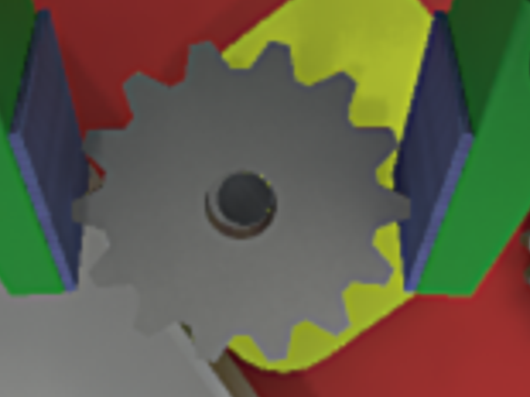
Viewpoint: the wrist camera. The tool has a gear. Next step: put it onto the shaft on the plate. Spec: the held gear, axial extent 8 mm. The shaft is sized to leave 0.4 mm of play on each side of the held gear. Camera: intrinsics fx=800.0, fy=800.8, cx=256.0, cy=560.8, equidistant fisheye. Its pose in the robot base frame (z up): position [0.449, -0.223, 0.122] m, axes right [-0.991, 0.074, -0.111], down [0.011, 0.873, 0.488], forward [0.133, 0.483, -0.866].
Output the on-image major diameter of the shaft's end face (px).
55 px
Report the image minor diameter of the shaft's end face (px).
53 px
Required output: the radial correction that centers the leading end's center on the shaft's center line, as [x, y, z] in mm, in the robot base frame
[0.3, 0.6, 0.0]
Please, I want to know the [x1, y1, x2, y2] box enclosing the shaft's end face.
[217, 172, 272, 225]
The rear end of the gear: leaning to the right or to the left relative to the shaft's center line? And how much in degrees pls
Right, 7 deg
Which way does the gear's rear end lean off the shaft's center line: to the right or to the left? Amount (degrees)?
Right, 7 deg
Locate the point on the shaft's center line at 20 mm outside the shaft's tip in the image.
(216, 212)
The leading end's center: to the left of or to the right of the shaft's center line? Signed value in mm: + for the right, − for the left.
0.2
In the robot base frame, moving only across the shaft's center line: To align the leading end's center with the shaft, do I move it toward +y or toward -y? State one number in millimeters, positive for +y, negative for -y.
0.6
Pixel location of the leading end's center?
(240, 196)
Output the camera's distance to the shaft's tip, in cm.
9.5 cm
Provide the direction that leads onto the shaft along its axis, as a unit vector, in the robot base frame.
[0.00, 0.00, -1.00]
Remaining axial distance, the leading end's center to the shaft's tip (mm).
Can't tell exactly from nearly end-on: about 0 to 7 mm. A look from the side would help.
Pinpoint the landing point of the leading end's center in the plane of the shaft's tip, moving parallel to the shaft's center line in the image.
(246, 194)
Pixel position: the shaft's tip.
(244, 198)
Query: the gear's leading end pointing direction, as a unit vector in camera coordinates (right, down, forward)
[-0.02, -0.53, 0.85]
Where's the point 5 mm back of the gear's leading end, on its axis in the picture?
(240, 201)
